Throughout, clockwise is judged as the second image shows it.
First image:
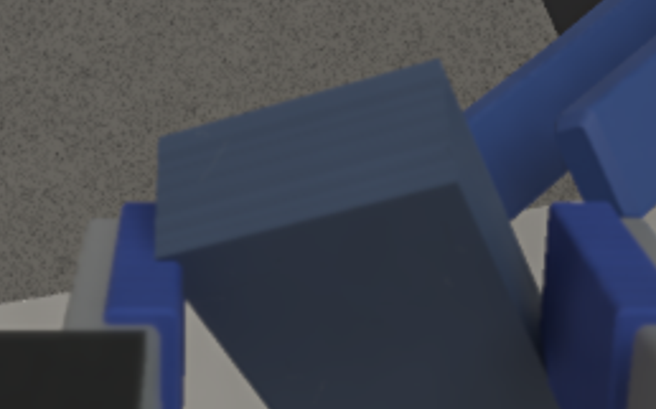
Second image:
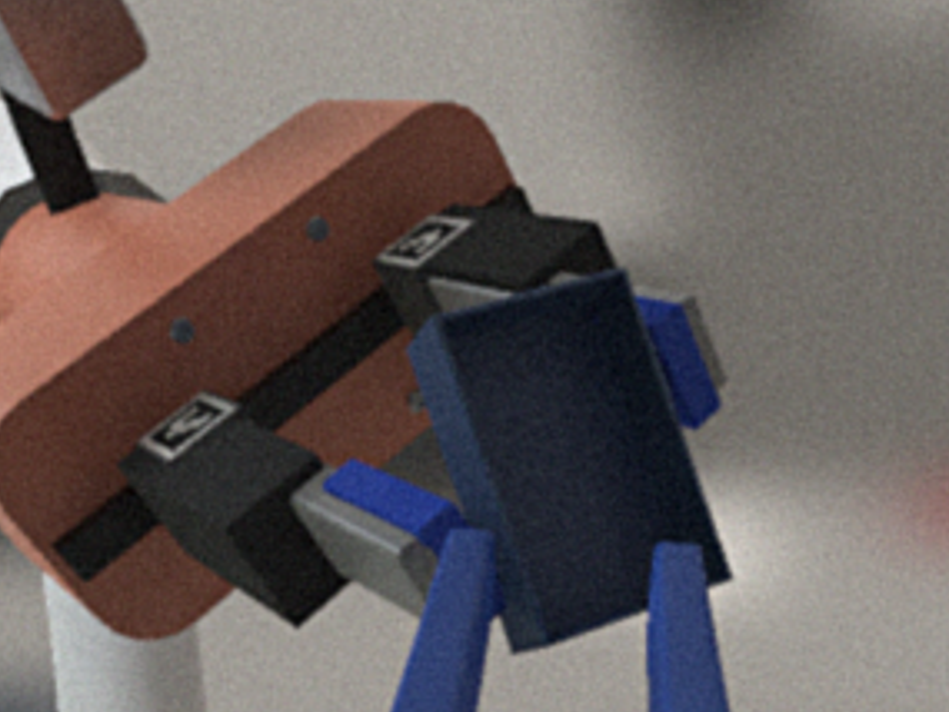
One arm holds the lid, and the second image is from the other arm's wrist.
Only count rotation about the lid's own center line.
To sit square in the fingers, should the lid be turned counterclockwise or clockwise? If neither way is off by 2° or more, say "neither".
Counterclockwise
